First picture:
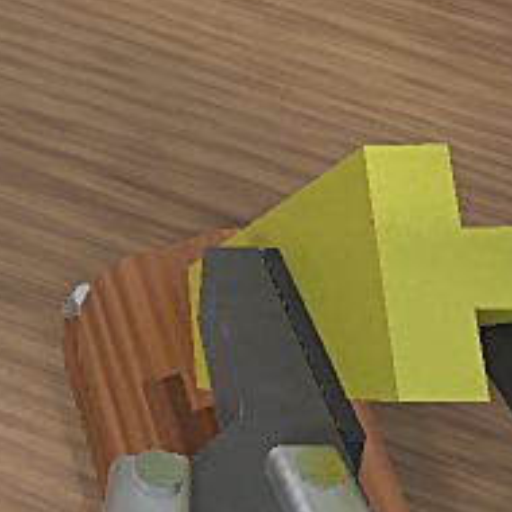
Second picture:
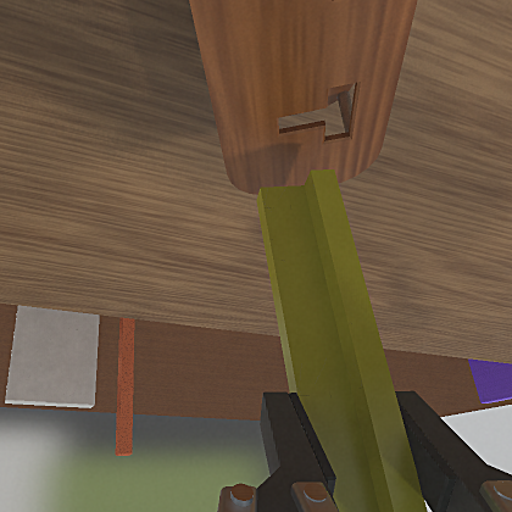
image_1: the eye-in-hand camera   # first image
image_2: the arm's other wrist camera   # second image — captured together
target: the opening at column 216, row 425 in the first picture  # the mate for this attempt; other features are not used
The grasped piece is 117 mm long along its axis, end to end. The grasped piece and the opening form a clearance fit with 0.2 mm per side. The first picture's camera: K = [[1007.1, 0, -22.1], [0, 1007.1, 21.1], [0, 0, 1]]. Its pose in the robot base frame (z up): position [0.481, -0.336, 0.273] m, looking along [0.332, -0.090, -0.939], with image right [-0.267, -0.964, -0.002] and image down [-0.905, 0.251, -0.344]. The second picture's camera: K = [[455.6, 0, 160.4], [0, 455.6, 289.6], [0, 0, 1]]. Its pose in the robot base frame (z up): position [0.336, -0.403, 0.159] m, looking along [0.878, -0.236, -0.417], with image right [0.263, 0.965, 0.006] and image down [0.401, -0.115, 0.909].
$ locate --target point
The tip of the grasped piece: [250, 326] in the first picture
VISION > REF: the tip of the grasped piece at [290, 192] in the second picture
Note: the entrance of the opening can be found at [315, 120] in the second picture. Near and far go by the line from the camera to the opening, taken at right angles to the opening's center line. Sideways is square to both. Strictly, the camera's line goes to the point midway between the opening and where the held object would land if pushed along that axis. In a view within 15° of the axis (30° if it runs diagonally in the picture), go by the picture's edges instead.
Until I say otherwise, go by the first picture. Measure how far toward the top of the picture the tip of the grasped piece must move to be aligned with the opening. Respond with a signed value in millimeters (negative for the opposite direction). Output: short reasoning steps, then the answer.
Tip at [250, 326], opening at [216, 425]
Gap along the axis ≈ 15.2 mm
Pushed straight in, it lands at [233, 330]
Its miss has a component of 95.3 px toward the top of the picture
Scale that way ≈ 4.96 px/mm
Offset = 95.3 / 4.96 = 19.2 mm
So: -19.2
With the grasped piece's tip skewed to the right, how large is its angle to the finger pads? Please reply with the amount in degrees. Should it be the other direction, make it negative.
+3
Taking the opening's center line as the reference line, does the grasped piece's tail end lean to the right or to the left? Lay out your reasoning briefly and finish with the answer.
Tip at [250, 326]
50 mm back along its center line: [316, 311]
If it were straight, that would be at [331, 307]
The difference has a component of 14.7 px to the left
At about 6.38 px/mm, that's 14.7 / 6.38 = 2.3 mm
Its tail end leans asin(2.3 / 50) = 3° that way, so its tip points to the right
So: Left
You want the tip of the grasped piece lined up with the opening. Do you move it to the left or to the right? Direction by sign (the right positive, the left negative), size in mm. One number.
-5.2
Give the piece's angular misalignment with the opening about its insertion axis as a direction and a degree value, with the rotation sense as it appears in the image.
clockwise 15 deg
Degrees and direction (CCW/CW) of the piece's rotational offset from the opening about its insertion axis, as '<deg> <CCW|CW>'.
15 CW
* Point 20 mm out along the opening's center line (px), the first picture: [239, 428]
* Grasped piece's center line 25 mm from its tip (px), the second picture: [303, 252]
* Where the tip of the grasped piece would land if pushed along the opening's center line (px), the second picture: [285, 159]
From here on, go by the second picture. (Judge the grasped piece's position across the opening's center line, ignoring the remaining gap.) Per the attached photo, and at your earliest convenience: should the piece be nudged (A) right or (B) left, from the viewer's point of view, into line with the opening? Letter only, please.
A
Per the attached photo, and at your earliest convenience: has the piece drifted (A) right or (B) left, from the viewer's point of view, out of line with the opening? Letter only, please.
B
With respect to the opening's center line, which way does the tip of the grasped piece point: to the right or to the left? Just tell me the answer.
Left
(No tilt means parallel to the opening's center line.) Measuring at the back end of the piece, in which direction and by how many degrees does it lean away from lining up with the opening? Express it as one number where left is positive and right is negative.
-3°
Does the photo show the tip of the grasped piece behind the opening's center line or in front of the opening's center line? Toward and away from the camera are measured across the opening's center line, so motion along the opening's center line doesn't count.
Behind
